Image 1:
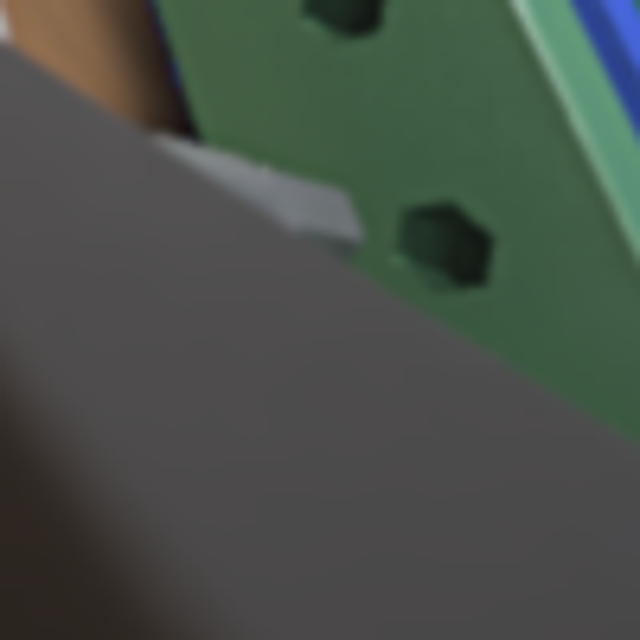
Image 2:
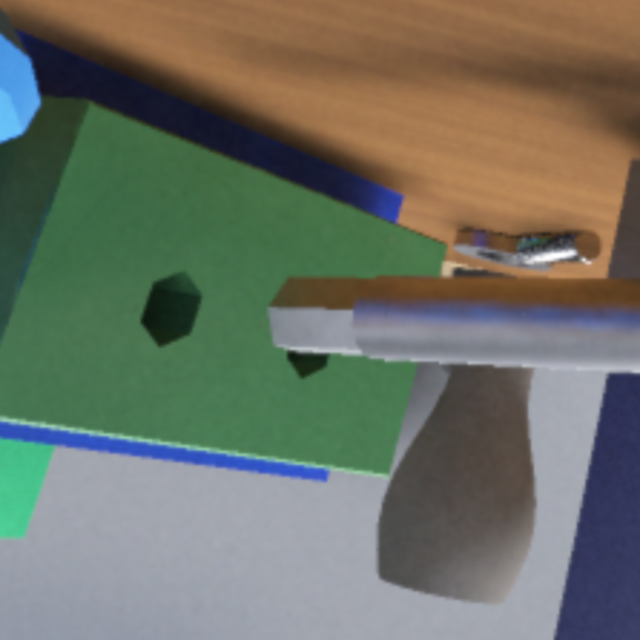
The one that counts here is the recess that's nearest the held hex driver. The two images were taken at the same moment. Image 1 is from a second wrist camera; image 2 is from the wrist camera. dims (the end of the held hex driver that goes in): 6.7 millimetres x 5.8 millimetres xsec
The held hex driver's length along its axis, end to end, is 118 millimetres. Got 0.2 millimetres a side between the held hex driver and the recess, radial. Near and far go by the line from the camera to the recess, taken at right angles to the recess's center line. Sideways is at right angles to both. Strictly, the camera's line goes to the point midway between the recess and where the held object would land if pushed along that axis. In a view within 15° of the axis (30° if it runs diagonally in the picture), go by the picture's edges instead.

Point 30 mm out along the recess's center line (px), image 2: [419, 353]
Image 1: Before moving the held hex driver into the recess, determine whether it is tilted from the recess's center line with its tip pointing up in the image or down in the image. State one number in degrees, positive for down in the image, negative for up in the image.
-4
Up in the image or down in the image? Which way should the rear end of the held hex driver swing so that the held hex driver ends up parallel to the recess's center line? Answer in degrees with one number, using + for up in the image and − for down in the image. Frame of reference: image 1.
+4
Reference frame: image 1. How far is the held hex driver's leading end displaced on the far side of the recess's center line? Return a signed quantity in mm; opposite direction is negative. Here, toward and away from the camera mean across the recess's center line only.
+0.4
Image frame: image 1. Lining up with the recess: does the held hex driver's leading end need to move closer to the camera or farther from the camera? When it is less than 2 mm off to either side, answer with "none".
none
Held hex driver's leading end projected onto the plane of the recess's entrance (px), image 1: [432, 266]
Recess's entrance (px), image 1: [443, 246]
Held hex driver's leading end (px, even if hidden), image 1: [319, 227]
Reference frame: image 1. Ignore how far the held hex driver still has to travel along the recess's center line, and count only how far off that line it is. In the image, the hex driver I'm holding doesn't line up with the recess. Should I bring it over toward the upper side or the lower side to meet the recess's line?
upper
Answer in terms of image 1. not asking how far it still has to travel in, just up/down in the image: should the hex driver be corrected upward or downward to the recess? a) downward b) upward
b
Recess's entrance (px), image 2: [172, 308]
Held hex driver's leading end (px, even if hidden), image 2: [291, 314]
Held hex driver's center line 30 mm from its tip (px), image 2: [582, 323]
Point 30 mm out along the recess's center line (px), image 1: [220, 166]
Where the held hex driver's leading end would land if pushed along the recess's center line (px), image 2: [166, 292]
